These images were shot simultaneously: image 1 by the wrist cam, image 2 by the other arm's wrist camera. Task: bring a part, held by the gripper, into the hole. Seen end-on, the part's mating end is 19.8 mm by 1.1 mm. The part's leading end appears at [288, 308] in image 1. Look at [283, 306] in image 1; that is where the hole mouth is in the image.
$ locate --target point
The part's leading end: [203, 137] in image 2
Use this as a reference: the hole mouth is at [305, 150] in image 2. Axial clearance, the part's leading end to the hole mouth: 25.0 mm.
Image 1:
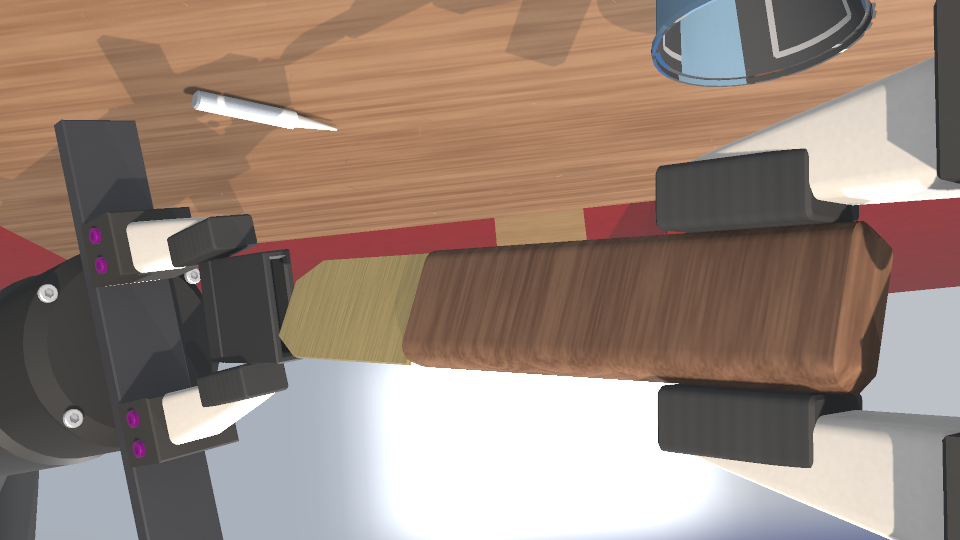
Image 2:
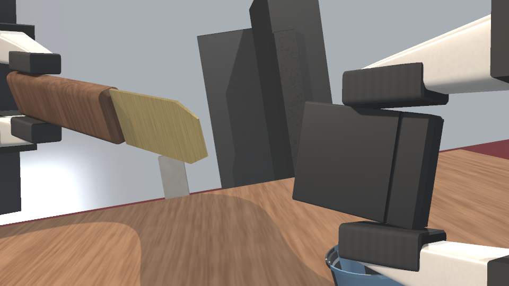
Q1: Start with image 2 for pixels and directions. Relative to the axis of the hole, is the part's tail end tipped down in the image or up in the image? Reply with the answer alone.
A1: Up
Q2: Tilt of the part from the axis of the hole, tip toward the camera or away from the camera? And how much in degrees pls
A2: 1 degree toward
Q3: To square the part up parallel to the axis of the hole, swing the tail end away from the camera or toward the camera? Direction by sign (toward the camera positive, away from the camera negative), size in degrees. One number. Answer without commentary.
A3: 1
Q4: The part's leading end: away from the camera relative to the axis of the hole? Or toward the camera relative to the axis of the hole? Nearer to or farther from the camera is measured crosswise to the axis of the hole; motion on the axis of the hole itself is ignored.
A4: Toward
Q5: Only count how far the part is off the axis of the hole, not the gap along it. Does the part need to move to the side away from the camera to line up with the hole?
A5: Yes
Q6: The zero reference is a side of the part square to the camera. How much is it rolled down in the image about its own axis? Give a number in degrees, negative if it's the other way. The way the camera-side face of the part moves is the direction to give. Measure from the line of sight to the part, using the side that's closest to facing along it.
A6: 36
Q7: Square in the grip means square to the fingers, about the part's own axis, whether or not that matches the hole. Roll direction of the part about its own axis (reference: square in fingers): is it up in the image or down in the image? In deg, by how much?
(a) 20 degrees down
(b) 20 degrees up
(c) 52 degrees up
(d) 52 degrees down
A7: a
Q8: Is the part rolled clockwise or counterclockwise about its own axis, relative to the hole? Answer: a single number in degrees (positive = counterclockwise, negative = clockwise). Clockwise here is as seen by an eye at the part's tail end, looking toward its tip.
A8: -28
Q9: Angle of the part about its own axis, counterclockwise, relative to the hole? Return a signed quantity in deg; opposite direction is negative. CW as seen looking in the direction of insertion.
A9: -28
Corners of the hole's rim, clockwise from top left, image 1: [271, 259], [283, 257], [296, 352], [284, 354]
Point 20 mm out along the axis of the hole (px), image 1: [332, 302]
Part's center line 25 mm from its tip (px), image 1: [363, 308]
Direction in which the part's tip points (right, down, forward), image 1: [-0.69, 0.03, 0.72]
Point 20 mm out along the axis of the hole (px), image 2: [248, 140]
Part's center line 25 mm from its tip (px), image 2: [149, 124]
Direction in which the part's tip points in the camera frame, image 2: [0.73, 0.17, -0.66]
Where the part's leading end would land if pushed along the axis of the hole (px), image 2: [273, 151]
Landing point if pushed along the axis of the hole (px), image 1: [229, 312]
